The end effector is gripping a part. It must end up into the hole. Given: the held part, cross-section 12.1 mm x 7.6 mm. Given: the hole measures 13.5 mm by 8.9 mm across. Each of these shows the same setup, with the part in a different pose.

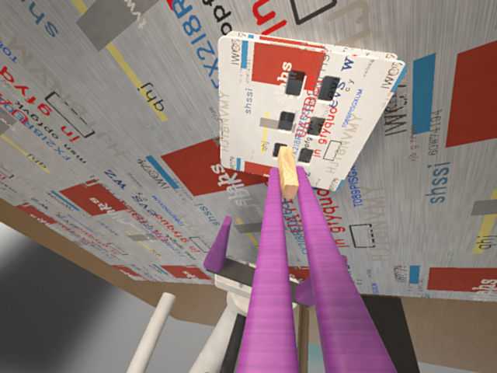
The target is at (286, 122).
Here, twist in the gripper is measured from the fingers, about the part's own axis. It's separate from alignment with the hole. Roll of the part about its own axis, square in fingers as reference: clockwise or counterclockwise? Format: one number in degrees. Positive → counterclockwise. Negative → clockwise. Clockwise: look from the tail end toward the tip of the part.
-11

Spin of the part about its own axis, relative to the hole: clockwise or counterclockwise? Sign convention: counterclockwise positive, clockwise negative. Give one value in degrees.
-1

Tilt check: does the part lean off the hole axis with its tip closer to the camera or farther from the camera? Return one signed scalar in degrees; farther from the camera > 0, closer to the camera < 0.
-6

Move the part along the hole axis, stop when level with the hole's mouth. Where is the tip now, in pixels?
(287, 138)

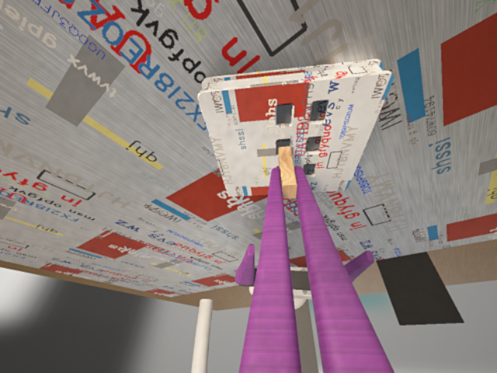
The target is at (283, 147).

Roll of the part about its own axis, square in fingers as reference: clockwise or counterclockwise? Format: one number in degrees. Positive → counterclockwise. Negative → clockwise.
0

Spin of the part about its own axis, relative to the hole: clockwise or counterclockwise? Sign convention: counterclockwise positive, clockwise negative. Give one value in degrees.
0

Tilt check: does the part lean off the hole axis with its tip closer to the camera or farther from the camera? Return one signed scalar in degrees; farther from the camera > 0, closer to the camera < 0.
0

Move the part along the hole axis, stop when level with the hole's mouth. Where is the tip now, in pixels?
(283, 147)

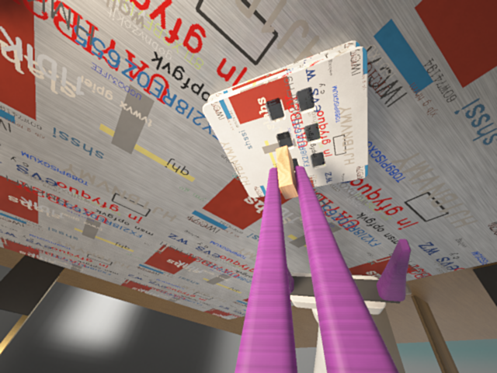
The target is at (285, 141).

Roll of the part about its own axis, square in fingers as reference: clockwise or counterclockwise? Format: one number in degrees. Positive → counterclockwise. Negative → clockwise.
18

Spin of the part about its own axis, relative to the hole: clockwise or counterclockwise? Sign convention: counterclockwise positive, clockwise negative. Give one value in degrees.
2

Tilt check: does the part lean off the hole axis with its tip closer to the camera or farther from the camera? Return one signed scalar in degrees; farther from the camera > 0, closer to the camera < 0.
-7

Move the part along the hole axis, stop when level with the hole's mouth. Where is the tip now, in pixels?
(283, 137)

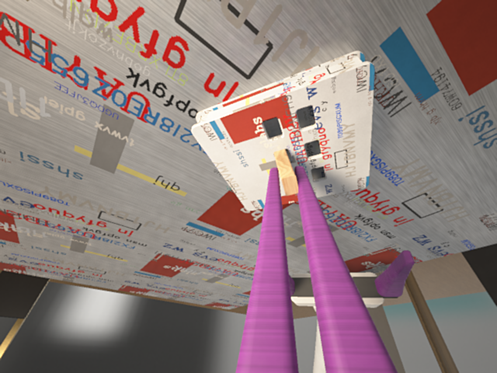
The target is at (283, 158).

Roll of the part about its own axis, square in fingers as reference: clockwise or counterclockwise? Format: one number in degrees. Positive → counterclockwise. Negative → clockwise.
12

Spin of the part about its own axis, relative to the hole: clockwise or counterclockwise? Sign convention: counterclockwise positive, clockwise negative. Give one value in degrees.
-4

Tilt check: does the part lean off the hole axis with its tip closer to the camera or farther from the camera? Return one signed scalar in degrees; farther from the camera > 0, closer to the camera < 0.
12

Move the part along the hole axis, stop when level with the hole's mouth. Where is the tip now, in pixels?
(281, 156)

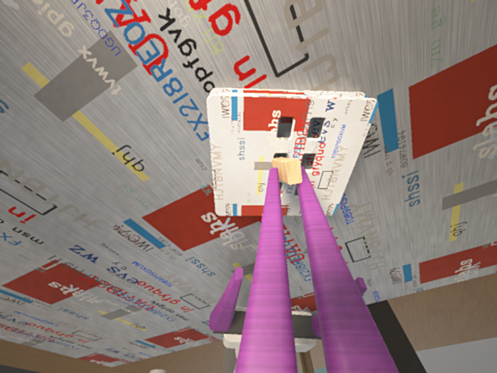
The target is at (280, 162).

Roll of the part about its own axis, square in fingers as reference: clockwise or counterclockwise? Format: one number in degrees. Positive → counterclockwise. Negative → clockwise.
5

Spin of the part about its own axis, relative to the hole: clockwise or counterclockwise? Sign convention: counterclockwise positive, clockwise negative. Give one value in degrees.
9

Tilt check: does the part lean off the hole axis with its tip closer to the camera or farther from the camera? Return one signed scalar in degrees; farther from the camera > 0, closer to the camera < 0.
24

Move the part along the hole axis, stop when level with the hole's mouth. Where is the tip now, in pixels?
(277, 163)

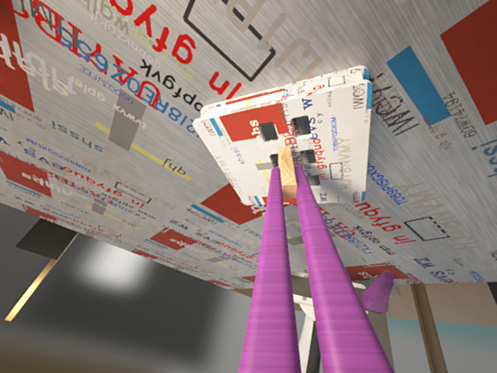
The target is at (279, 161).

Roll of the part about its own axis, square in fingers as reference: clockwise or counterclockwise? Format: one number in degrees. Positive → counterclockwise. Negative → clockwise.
-1

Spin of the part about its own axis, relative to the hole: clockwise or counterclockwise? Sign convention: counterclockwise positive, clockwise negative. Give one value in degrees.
-15

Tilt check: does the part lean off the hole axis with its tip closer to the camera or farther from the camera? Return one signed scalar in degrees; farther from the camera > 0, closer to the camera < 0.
2

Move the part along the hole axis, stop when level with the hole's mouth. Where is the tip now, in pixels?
(284, 153)

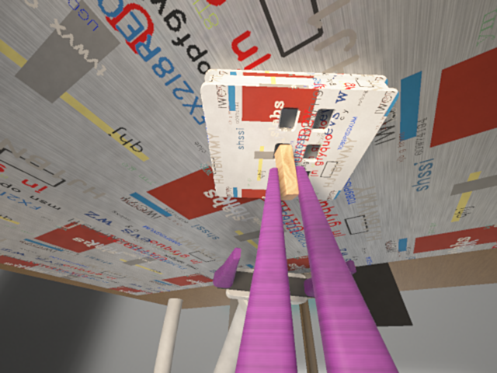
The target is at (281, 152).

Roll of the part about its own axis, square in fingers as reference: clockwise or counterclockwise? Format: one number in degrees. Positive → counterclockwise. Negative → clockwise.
-16

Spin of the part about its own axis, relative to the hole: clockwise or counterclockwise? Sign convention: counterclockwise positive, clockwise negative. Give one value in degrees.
-8

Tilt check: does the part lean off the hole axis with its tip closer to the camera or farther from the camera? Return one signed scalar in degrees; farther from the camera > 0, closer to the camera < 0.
-21

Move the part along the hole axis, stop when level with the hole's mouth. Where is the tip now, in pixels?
(282, 147)

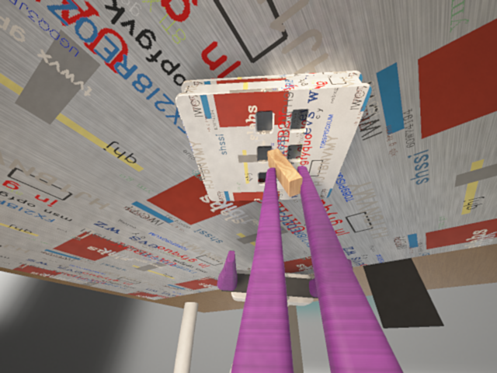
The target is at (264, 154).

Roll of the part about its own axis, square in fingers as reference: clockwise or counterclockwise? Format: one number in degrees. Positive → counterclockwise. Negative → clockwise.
1

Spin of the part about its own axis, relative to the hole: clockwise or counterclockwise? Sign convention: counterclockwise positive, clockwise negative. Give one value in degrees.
3

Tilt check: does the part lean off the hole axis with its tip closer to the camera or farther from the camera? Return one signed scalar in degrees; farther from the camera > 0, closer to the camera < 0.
6

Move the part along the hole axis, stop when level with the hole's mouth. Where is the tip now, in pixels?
(273, 155)
